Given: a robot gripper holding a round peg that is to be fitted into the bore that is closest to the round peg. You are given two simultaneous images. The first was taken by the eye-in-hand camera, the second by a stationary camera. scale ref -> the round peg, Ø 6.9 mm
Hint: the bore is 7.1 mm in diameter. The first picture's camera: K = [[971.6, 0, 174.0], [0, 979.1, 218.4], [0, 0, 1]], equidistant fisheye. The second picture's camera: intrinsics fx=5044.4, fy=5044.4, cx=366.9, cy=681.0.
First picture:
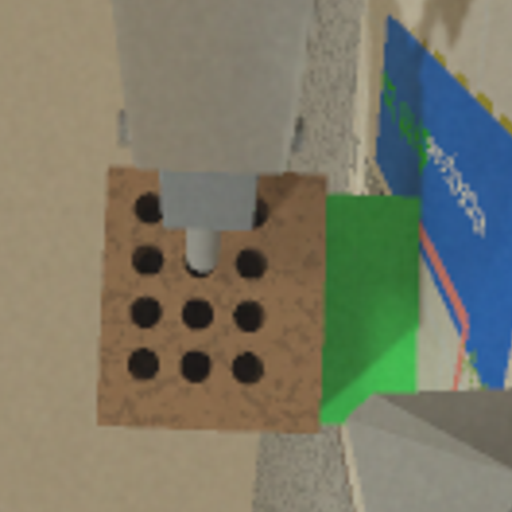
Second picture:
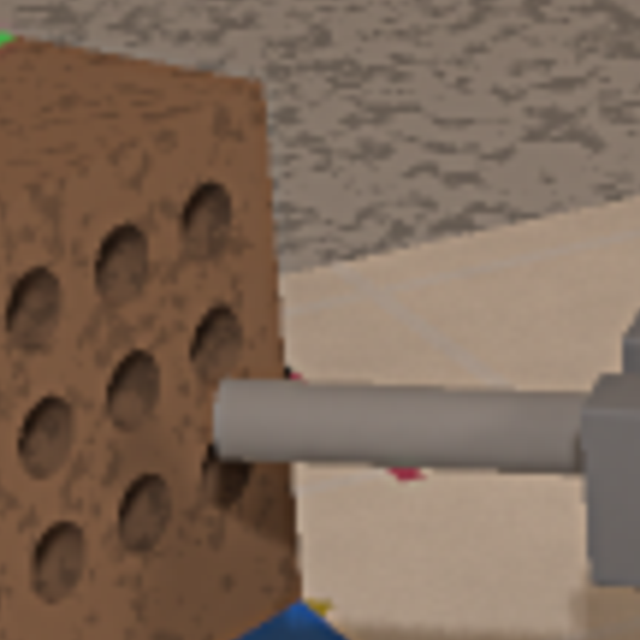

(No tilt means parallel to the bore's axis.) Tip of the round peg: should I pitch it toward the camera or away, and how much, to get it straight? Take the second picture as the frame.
Away, 18.9°
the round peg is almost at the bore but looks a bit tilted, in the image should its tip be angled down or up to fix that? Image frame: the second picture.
its tip should be angled up.
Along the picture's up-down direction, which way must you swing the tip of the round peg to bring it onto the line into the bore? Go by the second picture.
Upward
